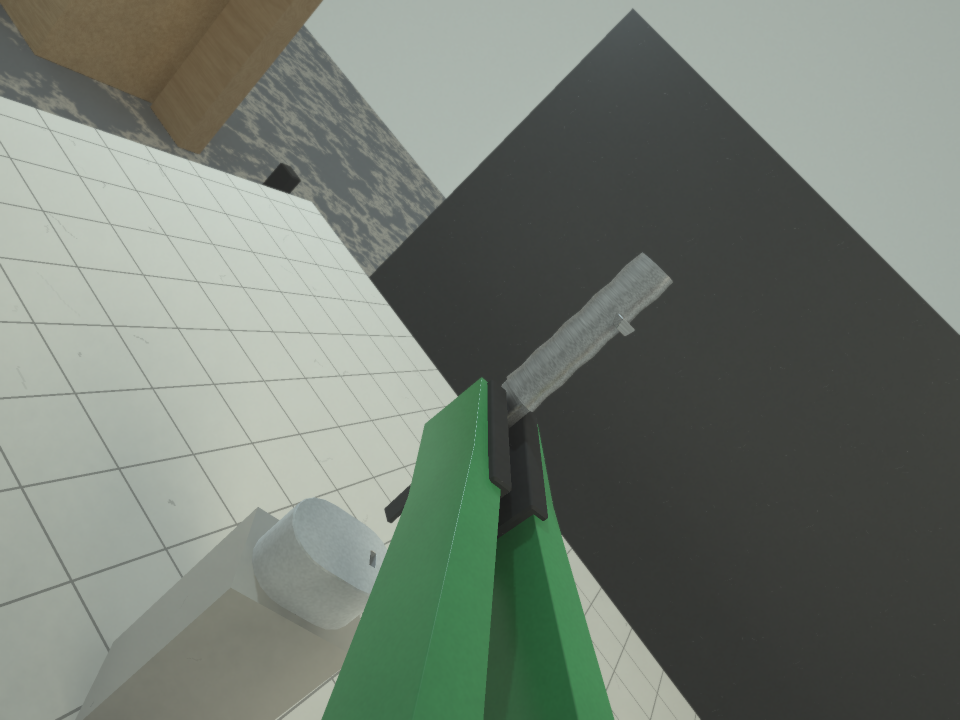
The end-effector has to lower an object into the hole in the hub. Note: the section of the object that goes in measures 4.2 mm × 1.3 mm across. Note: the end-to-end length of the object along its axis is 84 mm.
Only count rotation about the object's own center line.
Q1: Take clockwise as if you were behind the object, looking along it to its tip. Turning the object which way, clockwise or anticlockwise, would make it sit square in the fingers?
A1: Clockwise

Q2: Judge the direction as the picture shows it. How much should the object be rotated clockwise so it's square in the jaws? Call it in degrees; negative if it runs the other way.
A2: +14

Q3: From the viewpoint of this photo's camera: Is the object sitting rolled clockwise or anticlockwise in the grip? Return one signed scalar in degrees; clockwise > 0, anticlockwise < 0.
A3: -14

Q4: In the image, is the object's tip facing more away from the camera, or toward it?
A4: Away
